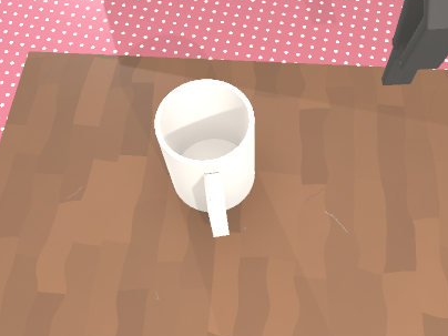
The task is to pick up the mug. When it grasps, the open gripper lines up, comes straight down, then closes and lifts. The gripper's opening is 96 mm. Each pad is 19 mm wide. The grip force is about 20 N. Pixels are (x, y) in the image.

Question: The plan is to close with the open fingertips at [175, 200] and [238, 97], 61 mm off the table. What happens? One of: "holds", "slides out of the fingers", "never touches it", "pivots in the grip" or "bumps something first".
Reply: holds
